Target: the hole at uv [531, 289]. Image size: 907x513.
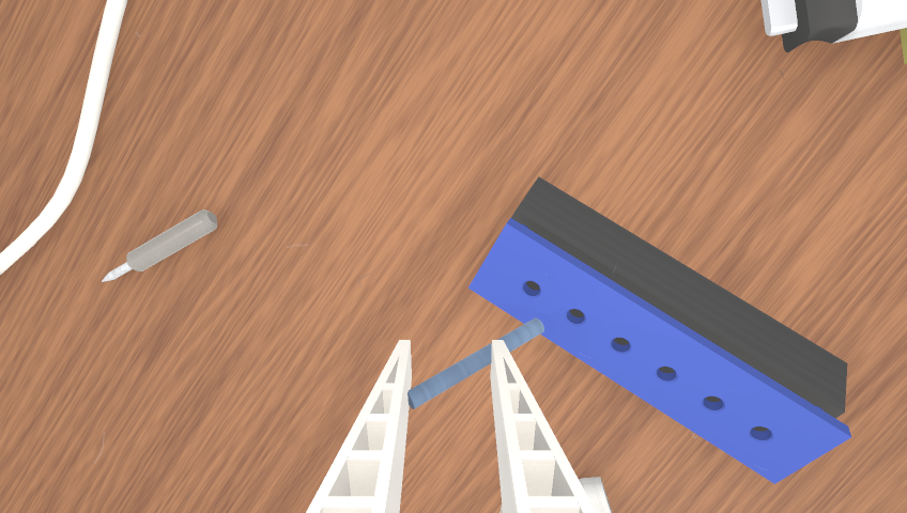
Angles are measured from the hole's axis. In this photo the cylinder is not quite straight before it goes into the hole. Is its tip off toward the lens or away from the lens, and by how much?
Toward the lens, 17°

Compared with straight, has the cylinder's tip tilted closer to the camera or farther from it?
Closer to the camera.

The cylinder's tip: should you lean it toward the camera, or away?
away

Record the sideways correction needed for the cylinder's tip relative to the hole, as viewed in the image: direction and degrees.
Left, 29°

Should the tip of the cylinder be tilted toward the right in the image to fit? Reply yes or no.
no

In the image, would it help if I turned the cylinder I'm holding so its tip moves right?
No

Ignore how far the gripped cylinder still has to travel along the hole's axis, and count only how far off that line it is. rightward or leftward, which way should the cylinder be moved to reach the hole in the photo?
leftward

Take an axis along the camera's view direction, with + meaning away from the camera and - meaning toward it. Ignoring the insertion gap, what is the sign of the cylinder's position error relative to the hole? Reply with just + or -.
+
